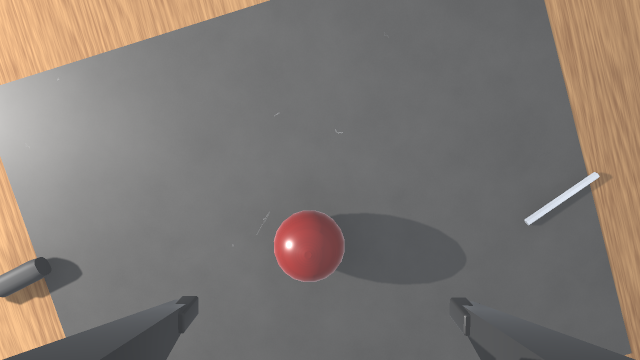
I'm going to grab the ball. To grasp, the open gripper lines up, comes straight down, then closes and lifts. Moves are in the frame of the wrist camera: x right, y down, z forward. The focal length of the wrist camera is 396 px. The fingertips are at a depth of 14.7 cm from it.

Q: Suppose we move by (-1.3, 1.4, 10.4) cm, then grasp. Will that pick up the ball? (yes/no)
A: no
